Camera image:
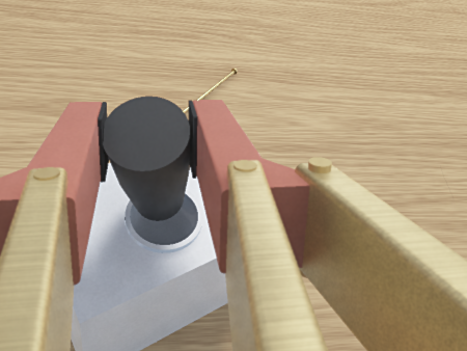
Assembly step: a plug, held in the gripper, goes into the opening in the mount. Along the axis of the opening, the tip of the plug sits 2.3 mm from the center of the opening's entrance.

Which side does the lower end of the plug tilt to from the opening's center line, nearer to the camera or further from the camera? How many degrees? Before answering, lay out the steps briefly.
Lower end at (159, 197)
30 mm back along its center line: (150, 155)
If it were straight, that would be at (165, 139)
The difference has a component of 16.2 px nearer to the camera
At about 2.52 px/mm, that's 16.2 / 2.52 = 6.4 mm
Its upper end leans asin(6.4 / 30) = 12° that way, so its lower end points further from the camera
Final answer: further, 12 degrees
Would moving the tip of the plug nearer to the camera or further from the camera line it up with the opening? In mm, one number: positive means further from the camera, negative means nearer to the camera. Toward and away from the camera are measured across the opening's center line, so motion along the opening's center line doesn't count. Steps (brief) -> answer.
Lower end at (159, 197), opening at (164, 214)
Gap along the axis ≈ 2.3 mm
Pushed straight in, it lands at (158, 201)
Its miss has a component of 12.8 px further from the camera
Scale that way ≈ 2.44 px/mm
Offset = 12.8 / 2.44 = 5.2 mm
Final answer: -5.2
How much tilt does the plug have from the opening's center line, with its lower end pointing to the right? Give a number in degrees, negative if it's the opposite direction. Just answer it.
7
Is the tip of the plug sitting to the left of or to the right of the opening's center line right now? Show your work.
Lower end at (159, 197), opening at (164, 214)
Gap along the axis ≈ 2.3 mm
Pushed straight in, it lands at (158, 201)
Its miss has a component of 7.4 px to the left
Scale that way ≈ 2.91 px/mm
Offset = 7.4 / 2.91 = 2.5 mm
Final answer: left
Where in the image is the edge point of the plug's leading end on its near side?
(156, 221)
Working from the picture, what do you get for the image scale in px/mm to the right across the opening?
2.9
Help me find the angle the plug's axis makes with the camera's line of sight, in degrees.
24 degrees
